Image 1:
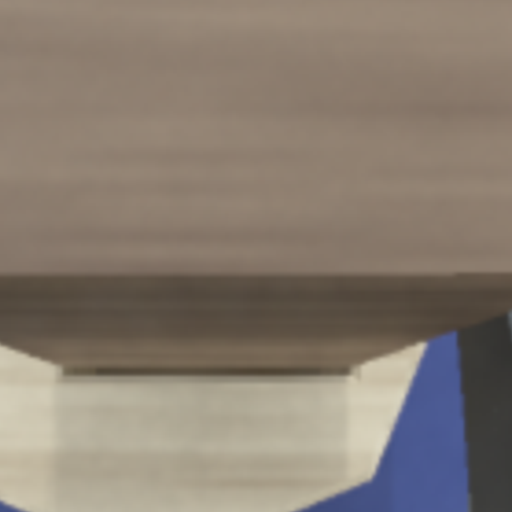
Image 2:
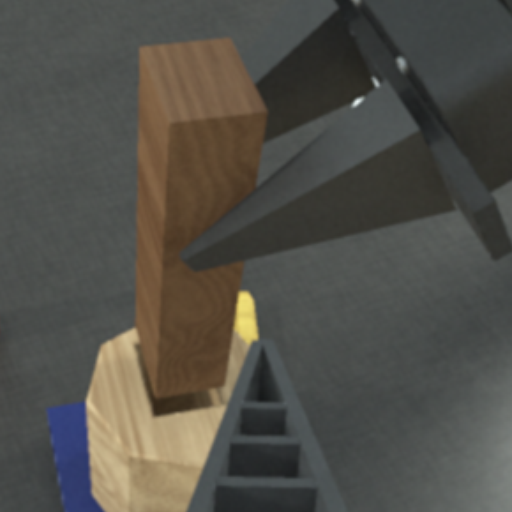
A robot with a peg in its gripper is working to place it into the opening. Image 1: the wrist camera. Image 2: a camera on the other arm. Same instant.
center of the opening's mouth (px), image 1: (207,266)
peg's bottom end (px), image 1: (207,255)
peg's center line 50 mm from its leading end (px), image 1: (207,198)
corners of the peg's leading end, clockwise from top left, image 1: (60,146), (354,146), (356,366), (58,366)
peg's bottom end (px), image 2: (179,355)
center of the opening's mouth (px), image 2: (178,372)
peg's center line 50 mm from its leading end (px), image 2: (186,265)
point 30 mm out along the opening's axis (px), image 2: (182,323)
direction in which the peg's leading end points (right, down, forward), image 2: [-0.03, 0.61, 0.79]
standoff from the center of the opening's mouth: 10.7 mm
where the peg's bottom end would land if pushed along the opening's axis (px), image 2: (177,372)
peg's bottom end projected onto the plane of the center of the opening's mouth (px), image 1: (207,264)

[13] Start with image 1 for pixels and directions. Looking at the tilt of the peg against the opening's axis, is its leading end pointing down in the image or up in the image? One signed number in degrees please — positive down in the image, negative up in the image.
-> 0

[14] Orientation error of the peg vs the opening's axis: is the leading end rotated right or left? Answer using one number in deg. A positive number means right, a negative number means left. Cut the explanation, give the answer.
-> 0

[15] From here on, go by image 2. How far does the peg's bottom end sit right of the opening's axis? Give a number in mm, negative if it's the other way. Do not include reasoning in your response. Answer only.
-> -0.2
